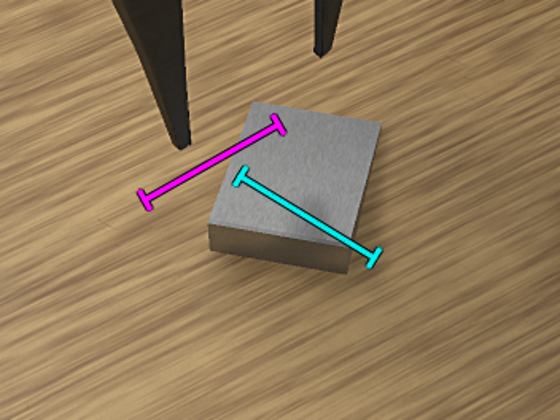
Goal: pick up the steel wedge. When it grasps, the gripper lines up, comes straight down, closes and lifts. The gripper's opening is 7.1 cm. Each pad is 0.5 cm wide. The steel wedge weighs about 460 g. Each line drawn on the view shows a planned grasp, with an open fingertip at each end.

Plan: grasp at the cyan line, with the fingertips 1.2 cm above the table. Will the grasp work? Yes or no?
No
